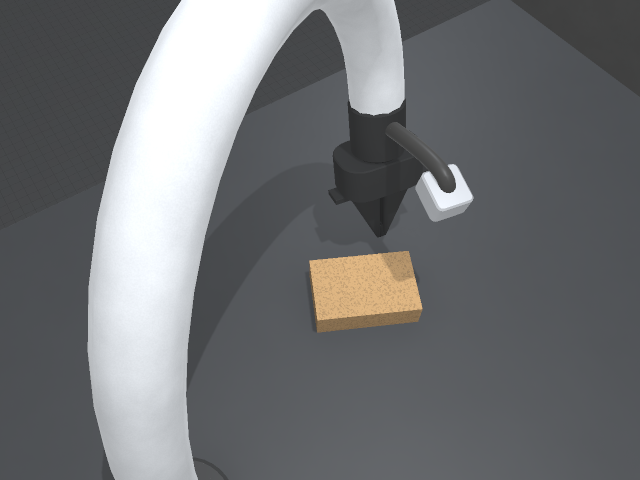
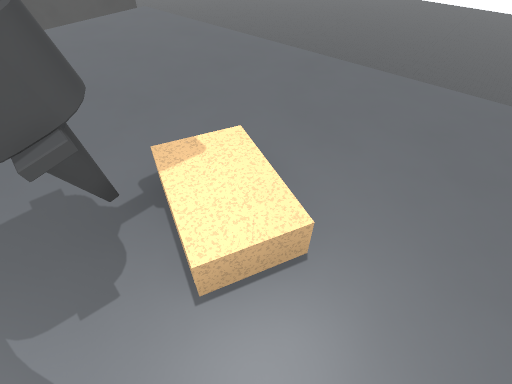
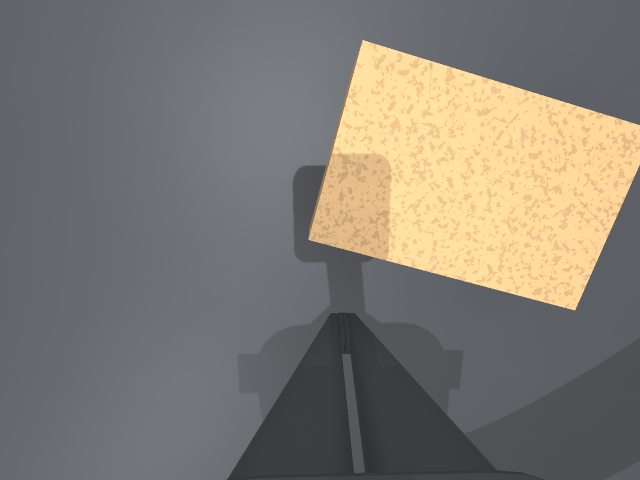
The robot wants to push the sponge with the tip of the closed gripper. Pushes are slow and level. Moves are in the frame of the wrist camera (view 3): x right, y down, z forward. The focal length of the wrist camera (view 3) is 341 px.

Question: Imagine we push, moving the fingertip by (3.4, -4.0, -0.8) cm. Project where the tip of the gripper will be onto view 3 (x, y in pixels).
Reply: (431, 218)

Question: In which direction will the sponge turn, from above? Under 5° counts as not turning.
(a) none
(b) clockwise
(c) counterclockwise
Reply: a

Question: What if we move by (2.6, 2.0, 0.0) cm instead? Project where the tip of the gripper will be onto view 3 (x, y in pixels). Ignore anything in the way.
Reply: (406, 368)

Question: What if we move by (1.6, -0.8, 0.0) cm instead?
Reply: (382, 298)

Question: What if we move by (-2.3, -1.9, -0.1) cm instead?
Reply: (284, 271)
